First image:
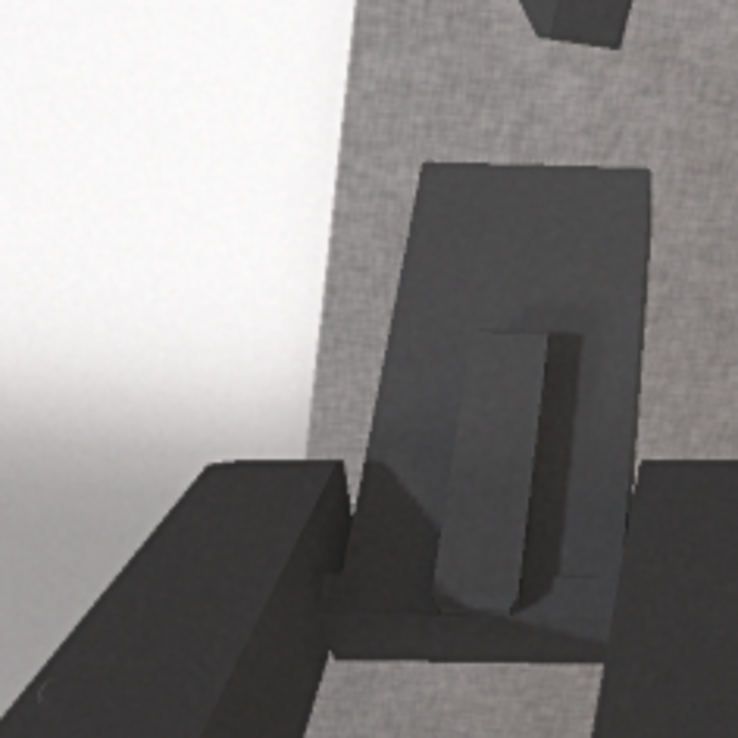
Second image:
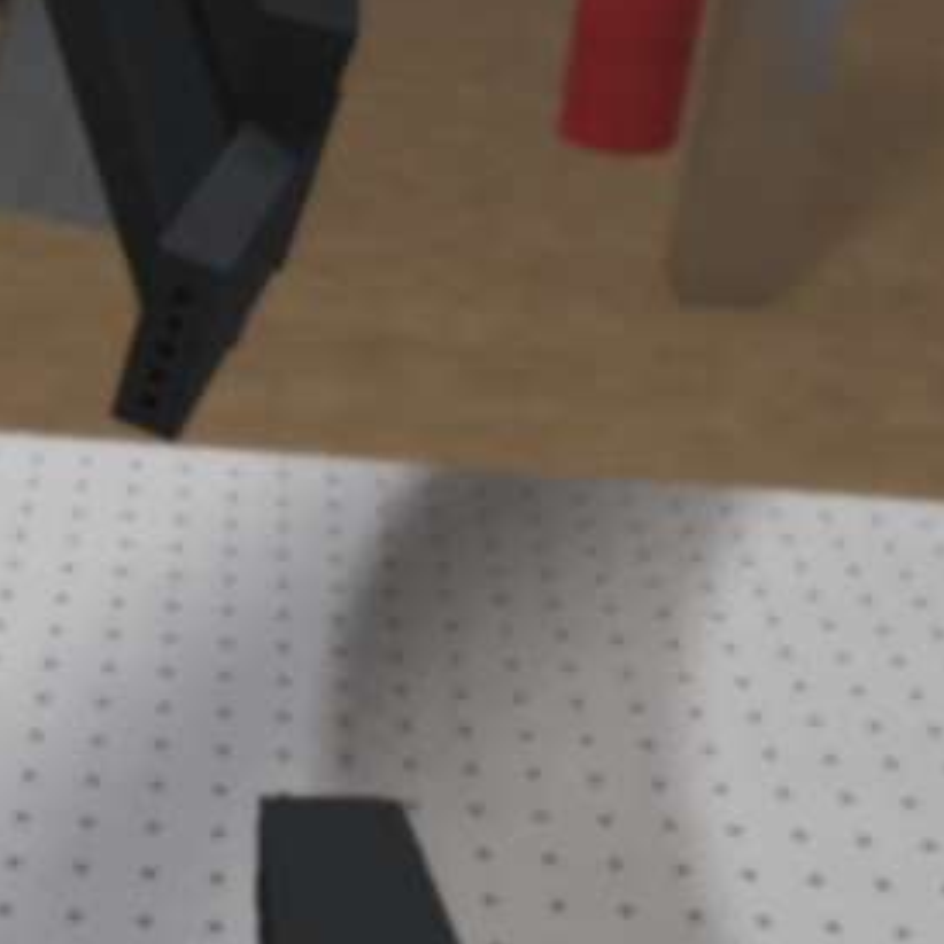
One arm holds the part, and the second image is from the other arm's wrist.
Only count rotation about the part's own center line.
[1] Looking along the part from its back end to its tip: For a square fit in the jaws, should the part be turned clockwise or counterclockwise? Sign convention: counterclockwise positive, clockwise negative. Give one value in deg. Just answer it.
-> +3
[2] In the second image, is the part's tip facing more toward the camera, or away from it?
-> Toward
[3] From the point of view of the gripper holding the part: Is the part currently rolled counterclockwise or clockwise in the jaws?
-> Clockwise
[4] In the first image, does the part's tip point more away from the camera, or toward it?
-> Away
